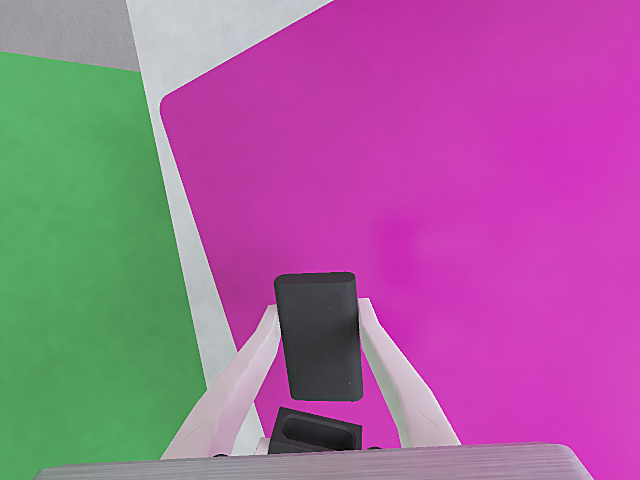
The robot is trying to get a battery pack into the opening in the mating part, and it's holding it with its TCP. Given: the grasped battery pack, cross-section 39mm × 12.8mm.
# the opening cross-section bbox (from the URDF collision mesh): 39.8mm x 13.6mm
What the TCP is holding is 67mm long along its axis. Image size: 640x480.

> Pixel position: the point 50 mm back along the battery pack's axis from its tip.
[317, 310]

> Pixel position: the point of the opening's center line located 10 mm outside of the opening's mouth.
[321, 419]

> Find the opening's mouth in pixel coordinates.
[318, 432]

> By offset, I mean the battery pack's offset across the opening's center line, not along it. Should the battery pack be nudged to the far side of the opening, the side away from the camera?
No

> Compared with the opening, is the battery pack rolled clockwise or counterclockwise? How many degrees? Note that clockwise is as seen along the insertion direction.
0°

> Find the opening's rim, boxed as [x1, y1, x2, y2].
[282, 416, 353, 450]

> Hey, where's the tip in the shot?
[326, 392]

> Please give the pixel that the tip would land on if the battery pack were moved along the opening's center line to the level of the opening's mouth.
[318, 426]

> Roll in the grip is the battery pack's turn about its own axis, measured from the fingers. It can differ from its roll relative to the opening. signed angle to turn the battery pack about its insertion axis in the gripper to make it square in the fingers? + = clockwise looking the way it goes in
-6°

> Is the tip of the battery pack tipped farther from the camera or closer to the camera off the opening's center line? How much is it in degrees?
Closer, 1°

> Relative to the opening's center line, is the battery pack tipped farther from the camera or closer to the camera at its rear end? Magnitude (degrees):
Farther, 1°

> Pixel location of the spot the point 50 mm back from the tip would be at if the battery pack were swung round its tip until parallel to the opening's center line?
[344, 314]

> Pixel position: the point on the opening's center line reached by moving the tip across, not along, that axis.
[326, 398]

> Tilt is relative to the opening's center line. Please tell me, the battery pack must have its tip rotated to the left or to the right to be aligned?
To the left.

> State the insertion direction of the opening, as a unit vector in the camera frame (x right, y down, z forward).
[-0.17, 0.91, 0.37]
